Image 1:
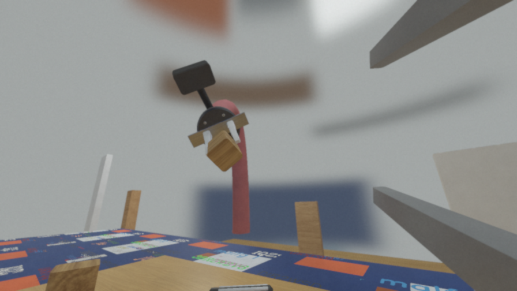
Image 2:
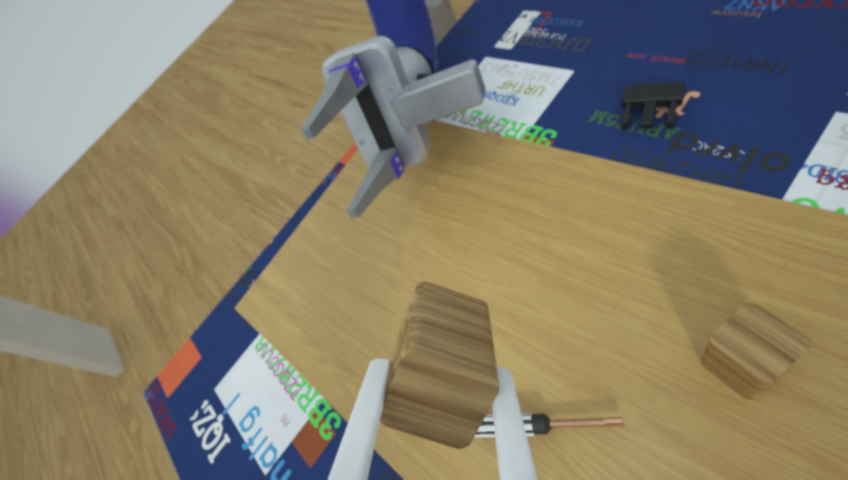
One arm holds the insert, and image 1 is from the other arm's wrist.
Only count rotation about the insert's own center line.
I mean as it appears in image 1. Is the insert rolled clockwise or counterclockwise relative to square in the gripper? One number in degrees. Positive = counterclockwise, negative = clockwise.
+17
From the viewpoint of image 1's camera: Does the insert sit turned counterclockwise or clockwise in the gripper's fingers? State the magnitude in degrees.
Counterclockwise, 17°
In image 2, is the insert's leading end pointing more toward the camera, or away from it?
Away
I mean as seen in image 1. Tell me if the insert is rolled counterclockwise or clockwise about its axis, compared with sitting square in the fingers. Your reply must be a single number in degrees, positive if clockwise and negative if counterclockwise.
-17
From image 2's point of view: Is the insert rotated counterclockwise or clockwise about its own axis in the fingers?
Clockwise
